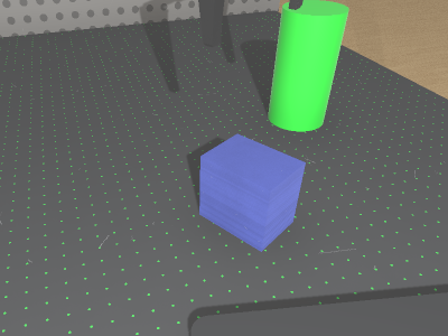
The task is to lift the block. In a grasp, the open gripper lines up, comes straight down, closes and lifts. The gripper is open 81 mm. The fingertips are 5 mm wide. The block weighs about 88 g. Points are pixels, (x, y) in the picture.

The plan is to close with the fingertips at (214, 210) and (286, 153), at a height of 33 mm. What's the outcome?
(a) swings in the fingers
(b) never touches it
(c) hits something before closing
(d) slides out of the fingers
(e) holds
e
